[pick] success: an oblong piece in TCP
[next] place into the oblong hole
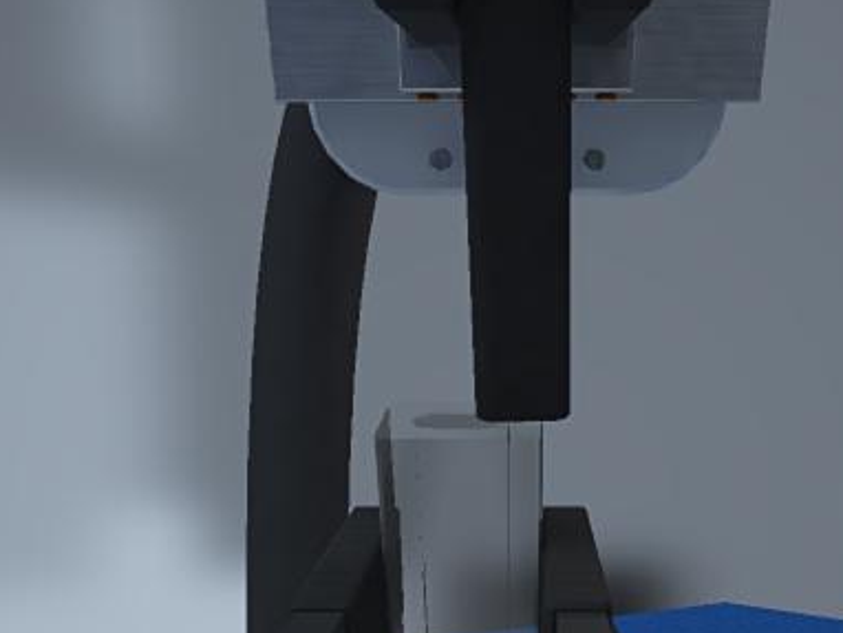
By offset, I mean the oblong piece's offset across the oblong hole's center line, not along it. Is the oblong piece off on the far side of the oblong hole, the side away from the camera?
No

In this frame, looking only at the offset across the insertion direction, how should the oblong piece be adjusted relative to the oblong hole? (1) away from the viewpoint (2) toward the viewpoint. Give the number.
1

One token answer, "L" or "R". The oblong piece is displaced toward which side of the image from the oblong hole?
R

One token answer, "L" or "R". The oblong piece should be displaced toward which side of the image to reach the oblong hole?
L

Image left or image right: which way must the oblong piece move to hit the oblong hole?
Image left

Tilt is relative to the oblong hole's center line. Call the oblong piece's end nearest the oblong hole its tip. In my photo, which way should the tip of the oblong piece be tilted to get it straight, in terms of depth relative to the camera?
Away from the camera
